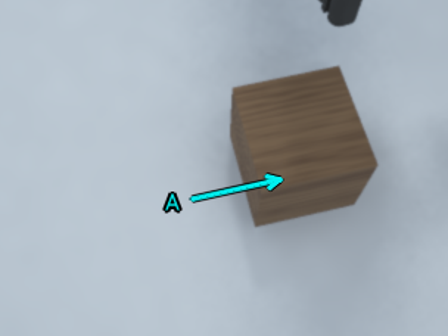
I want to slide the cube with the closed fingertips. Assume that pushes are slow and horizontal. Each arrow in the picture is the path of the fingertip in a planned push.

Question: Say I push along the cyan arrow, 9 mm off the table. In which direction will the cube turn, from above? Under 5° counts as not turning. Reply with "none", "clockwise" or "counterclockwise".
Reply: counterclockwise
